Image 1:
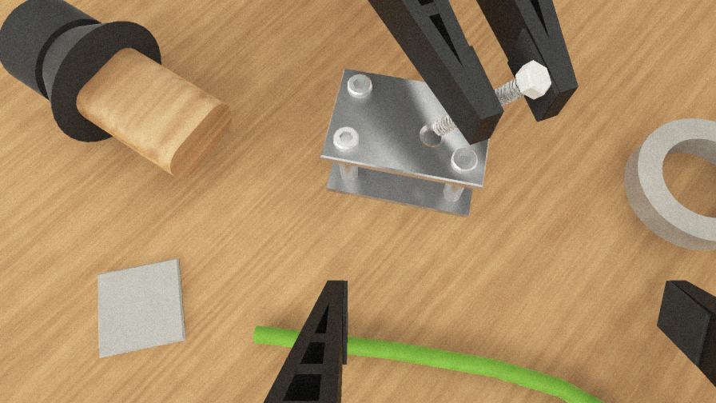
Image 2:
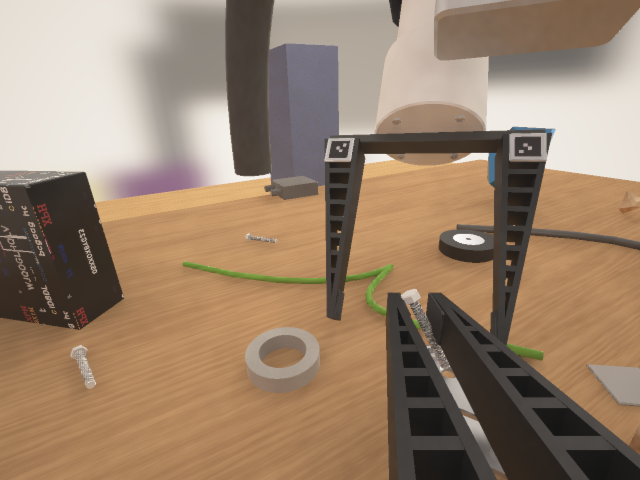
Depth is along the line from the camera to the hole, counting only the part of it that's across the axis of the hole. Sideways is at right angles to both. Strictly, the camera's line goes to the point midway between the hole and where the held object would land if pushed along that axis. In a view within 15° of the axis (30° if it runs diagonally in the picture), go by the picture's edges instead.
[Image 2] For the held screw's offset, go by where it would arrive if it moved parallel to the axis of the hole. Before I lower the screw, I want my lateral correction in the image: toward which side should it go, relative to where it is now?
The right.

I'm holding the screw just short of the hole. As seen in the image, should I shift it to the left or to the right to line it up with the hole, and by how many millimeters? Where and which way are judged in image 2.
To the right, 1.2 mm

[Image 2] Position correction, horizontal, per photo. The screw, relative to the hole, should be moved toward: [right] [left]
Right

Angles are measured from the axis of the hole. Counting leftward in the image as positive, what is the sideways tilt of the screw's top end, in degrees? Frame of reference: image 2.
31°

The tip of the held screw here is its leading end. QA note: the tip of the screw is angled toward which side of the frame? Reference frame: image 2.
Right

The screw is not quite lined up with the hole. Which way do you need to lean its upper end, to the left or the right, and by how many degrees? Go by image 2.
To the right, 31°

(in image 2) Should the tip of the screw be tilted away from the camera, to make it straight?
Yes

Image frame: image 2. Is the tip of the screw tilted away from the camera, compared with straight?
No
